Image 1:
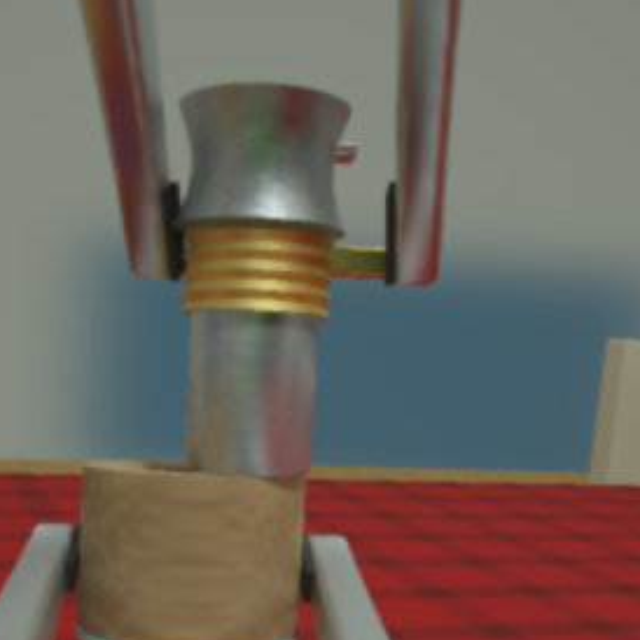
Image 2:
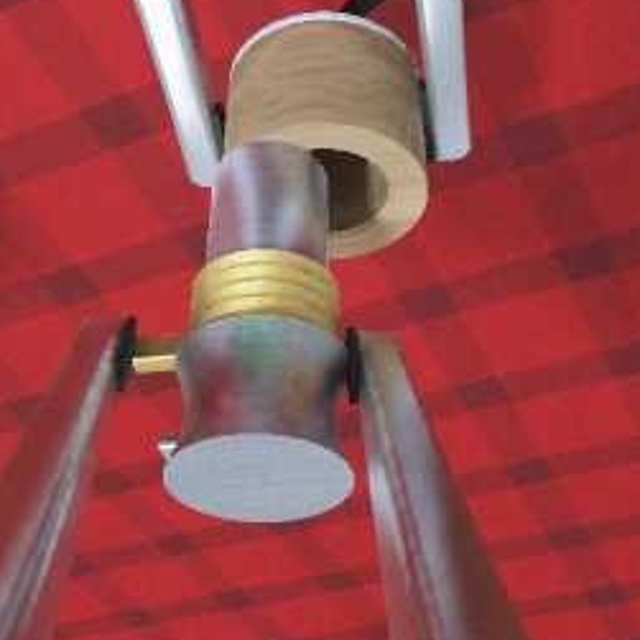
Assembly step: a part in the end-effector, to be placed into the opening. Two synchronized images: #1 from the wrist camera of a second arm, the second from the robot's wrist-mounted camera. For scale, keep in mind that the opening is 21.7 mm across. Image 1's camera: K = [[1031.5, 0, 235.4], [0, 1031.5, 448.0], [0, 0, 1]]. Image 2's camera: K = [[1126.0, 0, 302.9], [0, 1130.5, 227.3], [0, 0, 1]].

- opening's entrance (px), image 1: (194, 467)
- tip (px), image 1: (247, 471)
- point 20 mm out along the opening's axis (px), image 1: (200, 341)
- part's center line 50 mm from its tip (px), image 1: (263, 140)
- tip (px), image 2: (270, 178)
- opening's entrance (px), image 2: (324, 196)
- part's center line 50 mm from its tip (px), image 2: (259, 450)
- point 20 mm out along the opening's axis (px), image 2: (324, 292)
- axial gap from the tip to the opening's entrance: 0.1 mm
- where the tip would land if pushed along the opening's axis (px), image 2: (270, 178)
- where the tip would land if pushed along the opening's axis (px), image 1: (247, 472)
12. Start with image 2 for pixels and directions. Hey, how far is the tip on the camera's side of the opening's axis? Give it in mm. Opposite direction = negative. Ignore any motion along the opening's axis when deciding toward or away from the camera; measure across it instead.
4.3
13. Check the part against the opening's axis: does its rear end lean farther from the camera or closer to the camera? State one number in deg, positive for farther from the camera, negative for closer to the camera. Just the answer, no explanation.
0
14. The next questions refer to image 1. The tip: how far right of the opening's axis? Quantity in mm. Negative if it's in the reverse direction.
8.2
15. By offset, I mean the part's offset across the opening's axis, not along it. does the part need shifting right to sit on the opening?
no
